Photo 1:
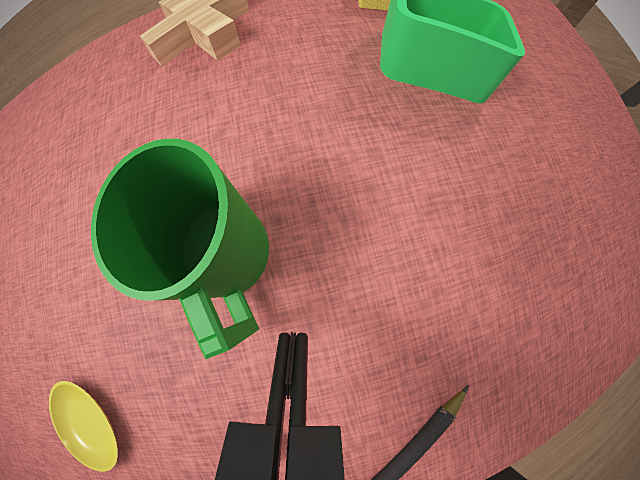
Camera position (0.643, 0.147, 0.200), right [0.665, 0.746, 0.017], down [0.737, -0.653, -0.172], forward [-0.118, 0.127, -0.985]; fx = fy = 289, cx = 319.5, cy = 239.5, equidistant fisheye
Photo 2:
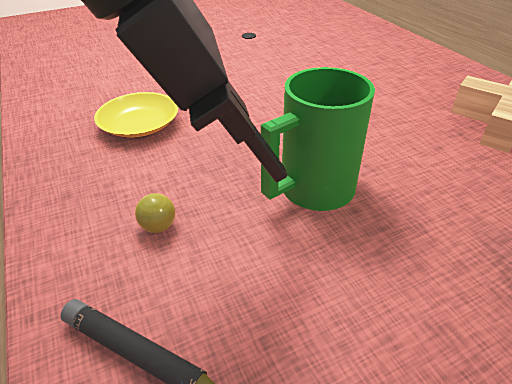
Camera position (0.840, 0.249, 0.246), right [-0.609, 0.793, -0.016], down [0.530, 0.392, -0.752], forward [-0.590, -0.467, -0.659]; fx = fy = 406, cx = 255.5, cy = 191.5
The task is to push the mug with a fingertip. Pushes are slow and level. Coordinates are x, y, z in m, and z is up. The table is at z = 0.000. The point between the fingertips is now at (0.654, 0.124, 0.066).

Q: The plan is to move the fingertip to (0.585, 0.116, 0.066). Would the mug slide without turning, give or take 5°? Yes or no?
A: Yes
